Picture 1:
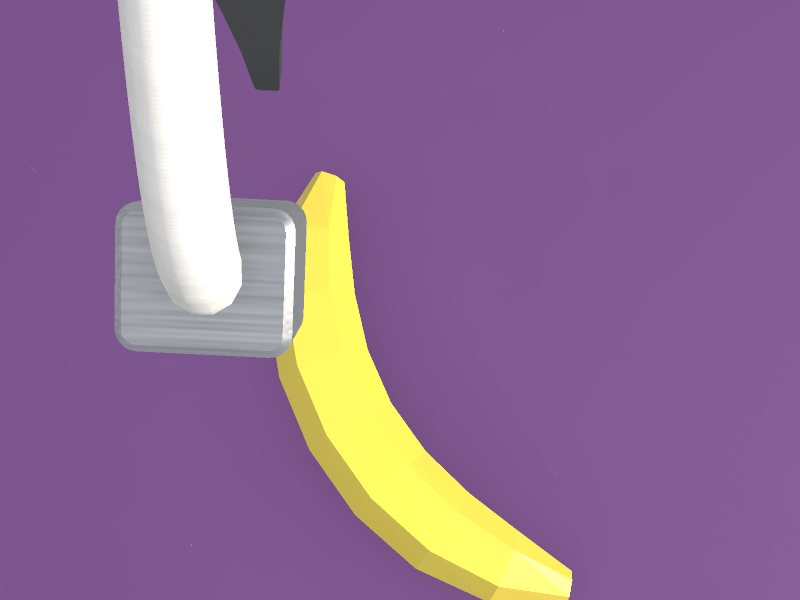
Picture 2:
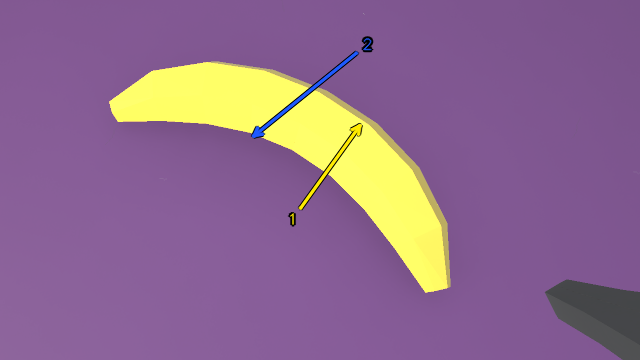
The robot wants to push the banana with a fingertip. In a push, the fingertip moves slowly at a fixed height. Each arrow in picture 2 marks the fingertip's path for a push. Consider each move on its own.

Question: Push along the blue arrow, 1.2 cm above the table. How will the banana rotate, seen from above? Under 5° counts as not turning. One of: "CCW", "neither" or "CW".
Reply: CCW

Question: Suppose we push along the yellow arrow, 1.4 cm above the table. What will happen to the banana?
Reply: It slides, and turns counterclockwise by about 20° (seen from above).
